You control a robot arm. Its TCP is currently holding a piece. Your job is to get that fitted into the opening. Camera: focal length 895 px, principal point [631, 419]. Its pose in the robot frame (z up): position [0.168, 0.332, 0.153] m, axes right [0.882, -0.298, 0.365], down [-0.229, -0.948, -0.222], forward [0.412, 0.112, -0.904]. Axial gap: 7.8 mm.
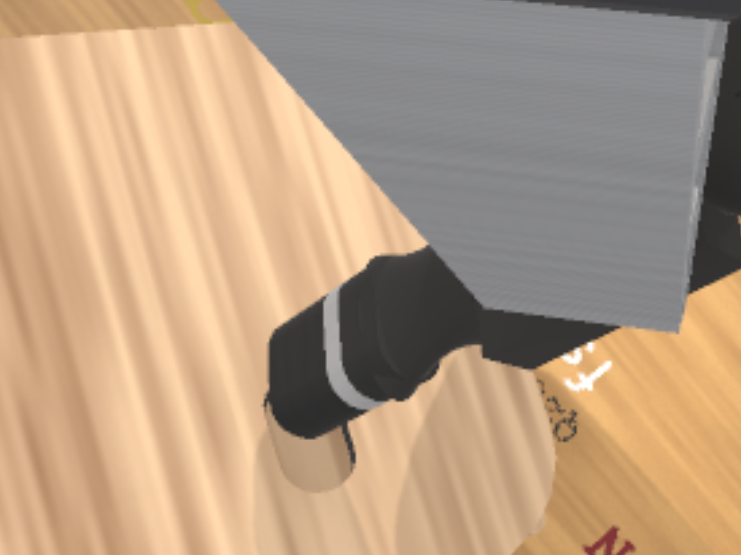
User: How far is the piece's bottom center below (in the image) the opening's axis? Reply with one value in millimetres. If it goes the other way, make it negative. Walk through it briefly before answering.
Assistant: Bottom at [298, 382], opening at [310, 431]
Gap along the axis ≈ 7.8 mm
Pushed straight in, it lands at [296, 396]
Its miss has a component of 33.7 px toward the top of the picture
Scale that way ≈ 7.12 px/mm
Offset = 33.7 / 7.12 = 4.7 mm
So: -4.7
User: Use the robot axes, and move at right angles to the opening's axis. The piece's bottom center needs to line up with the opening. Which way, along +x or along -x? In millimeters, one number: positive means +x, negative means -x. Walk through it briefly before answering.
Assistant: Move right ≈ 2.1 mm, along [0.95, -0.32, 0.00]
Move toward the bottom of the picture ≈ 4.7 mm, along [-0.32, -0.95, 0.00]
x: 2.1 × 0.95 + 4.7 × -0.32 = 0.5 mm
So: 0.5
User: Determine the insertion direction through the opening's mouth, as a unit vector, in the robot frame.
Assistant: [0.00, 0.00, -1.00]
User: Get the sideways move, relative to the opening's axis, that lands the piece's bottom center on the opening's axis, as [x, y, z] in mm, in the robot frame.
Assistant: [0.5, -5.1, 0.0]
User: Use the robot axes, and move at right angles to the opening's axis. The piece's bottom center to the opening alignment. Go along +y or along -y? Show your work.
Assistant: Move right ≈ 2.1 mm, along [0.95, -0.32, 0.00]
Move toward the bottom of the picture ≈ 4.7 mm, along [-0.32, -0.95, 0.00]
y: 2.1 × -0.32 + 4.7 × -0.95 = -5.1 mm
So: -y
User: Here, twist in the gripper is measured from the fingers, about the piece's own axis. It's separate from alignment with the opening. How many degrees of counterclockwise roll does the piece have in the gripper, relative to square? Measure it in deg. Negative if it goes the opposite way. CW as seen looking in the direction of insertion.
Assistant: 30
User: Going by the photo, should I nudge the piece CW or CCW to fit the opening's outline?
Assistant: Nudge it 15° CCW.
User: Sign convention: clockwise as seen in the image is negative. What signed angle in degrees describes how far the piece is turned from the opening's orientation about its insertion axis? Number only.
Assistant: -15
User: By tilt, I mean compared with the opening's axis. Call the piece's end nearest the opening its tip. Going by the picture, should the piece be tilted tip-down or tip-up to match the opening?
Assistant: tip-up
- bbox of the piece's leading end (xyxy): [267, 328, 328, 437]
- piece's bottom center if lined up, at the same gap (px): [312, 419]
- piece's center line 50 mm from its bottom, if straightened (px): [316, 216]
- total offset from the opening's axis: 5.2 mm
